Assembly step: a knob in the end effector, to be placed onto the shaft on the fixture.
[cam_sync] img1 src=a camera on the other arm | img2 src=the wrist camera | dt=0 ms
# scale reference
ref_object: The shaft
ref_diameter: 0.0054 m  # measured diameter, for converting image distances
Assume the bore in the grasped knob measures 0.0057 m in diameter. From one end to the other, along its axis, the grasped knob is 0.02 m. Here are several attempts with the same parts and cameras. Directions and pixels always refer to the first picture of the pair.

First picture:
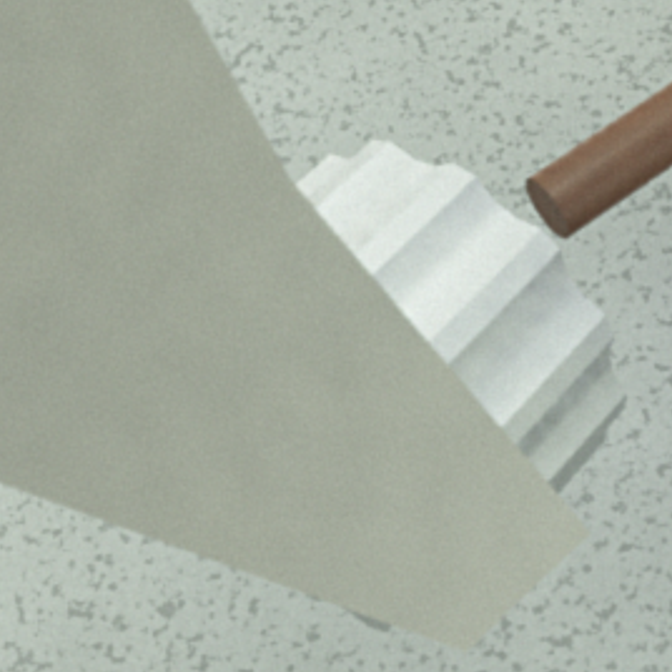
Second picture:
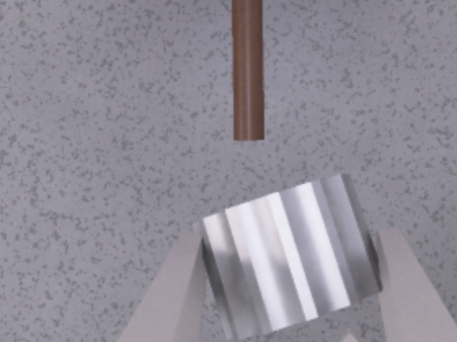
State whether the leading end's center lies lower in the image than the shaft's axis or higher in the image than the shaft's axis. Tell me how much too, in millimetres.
lower, 2.5 mm
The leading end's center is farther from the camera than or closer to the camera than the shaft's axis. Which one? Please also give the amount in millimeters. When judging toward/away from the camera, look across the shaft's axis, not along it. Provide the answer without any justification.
closer, 3.1 mm
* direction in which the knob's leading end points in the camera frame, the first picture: [0.53, -0.67, 0.52]
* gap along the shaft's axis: 10.2 mm

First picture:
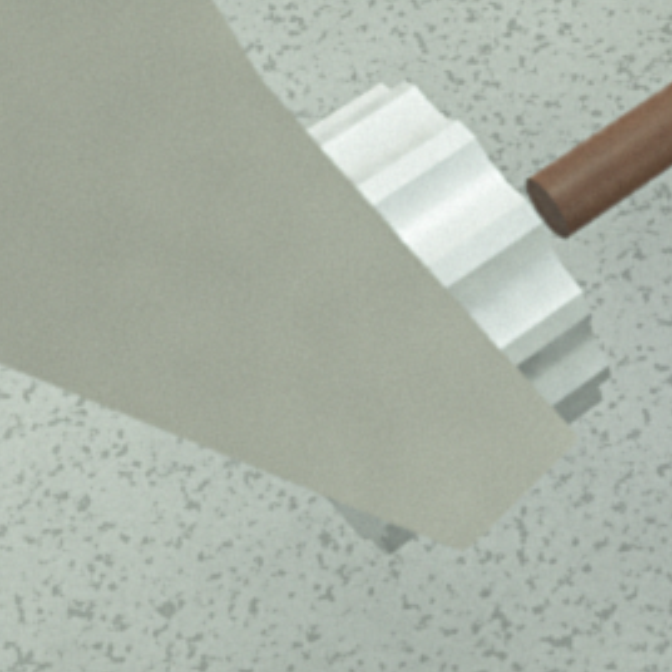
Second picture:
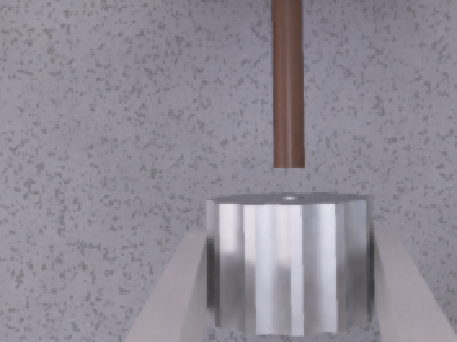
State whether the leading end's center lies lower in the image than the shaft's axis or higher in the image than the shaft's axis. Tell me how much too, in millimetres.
0.0 mm
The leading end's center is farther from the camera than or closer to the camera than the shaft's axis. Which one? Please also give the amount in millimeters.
0.0 mm
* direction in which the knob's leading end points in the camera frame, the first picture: [0.76, -0.59, 0.29]
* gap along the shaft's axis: 5.3 mm

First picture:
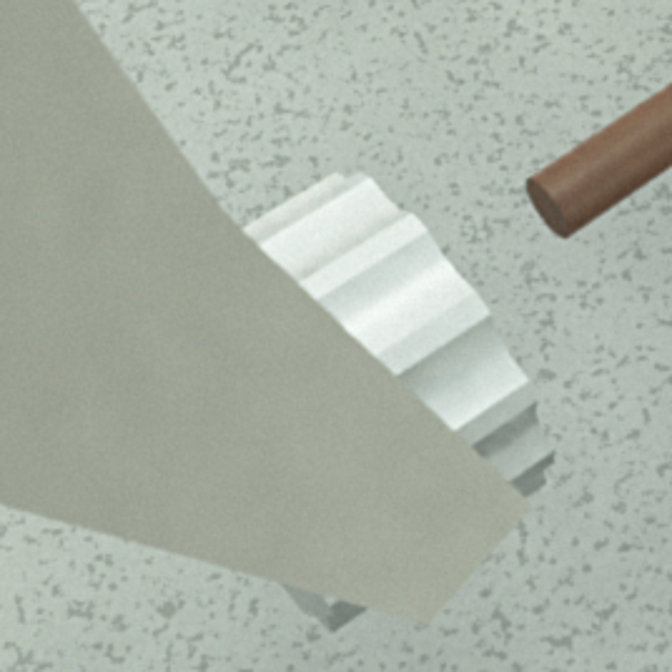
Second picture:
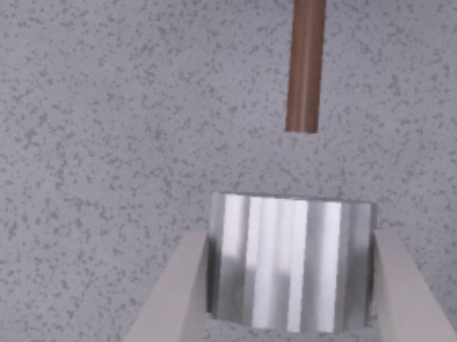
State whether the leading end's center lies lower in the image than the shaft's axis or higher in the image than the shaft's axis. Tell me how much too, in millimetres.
lower, 3.1 mm
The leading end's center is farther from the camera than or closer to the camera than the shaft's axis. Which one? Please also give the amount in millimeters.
farther, 4.9 mm
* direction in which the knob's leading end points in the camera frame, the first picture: [0.76, -0.56, 0.33]
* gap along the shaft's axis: 11.2 mm

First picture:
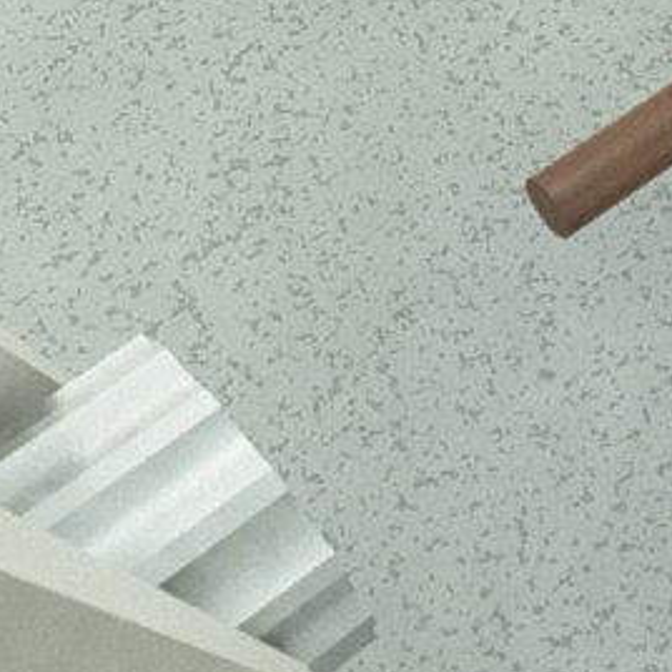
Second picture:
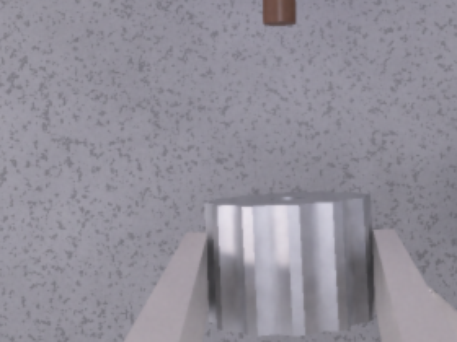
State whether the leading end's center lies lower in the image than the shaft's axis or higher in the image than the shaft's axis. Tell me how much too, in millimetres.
lower, 5.1 mm
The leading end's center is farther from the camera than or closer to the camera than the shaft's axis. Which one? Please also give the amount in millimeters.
farther, 6.6 mm
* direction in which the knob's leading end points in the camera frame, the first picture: [0.74, -0.60, 0.30]
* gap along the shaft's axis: 29.0 mm
